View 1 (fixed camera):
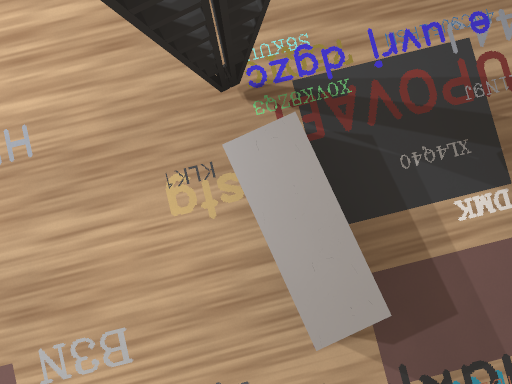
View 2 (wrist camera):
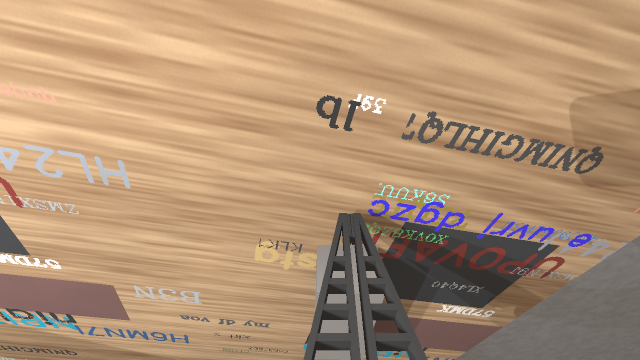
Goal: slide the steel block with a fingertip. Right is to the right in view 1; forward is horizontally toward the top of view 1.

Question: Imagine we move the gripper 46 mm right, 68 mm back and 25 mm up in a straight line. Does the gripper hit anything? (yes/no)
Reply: yes
